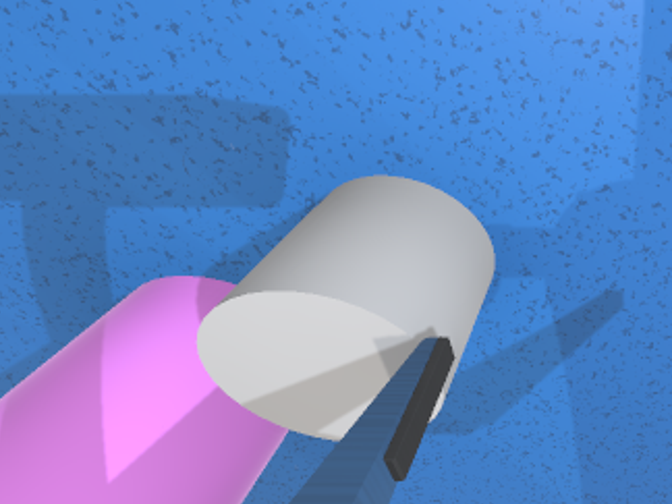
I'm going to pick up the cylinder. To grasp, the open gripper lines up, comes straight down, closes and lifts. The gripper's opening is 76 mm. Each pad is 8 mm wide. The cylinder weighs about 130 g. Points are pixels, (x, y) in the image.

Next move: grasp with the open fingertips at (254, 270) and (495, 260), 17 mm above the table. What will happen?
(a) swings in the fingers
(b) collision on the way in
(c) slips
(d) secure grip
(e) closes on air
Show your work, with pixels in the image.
Way in: clear.
The fingers overlap it by 36 mm from their tips.
Width at the pads: 58 mm
Once gripped, the pads press on it about 5° from head-on.
Weight: about 130 g
Center of mass: (372, 304), 7 mm horizontally from the middle of where it's gripped
The pads can hold that.
Answer: d
